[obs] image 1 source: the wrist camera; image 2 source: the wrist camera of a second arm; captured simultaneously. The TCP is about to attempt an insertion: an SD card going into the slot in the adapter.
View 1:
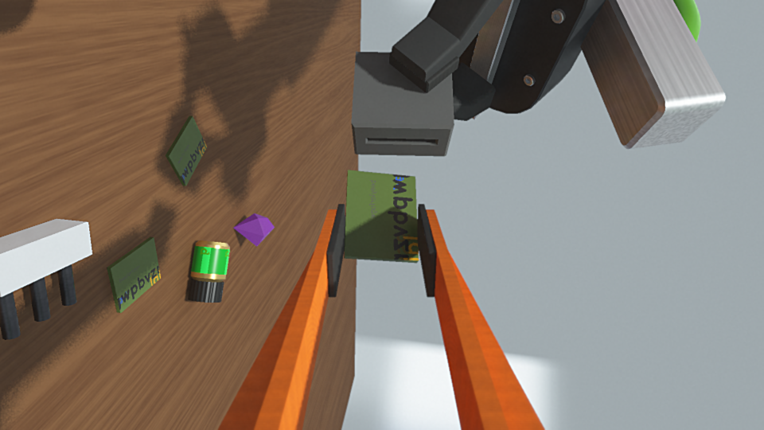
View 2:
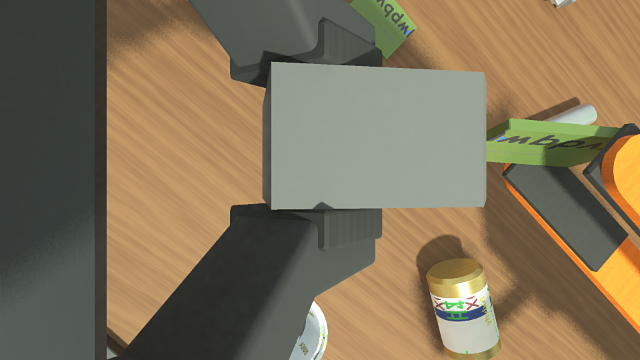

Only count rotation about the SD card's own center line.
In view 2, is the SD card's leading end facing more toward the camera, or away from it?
Toward
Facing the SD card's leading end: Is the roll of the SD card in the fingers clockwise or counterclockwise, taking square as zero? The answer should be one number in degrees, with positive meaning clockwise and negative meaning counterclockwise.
-10
